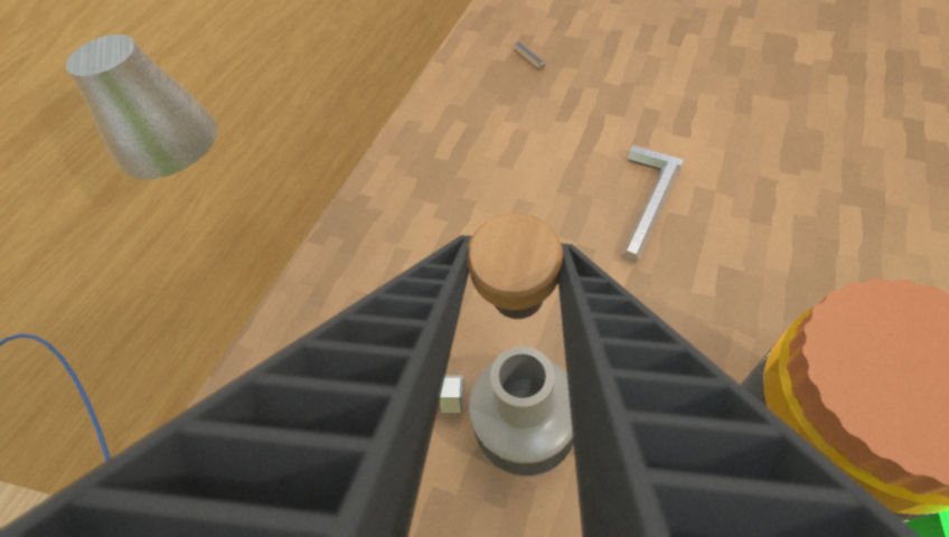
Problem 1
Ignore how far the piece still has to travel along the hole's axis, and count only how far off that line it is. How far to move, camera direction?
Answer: 1 mm toward the camera.

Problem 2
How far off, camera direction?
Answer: 1 mm too far from the camera.

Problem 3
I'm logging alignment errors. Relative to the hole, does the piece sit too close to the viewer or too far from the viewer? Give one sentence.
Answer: It sits too far from the viewer.

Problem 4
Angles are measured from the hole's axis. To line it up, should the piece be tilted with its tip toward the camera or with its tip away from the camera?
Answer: Tilt it 7° with its tip toward the camera.

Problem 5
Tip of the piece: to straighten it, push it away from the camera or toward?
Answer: Toward

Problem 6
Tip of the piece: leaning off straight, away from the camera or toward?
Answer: Away
